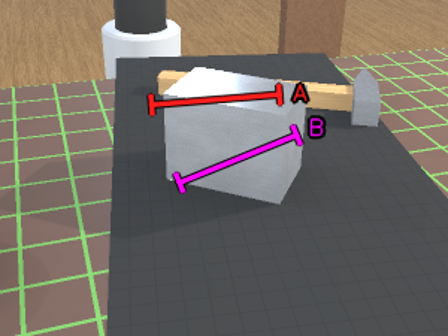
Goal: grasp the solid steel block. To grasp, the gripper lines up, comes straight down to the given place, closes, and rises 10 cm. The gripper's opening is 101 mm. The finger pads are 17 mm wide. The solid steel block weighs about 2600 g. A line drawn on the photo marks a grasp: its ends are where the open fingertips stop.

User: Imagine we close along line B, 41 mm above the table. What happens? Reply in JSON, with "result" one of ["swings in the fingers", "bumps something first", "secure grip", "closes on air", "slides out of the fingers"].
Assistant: {"result": "bumps something first"}
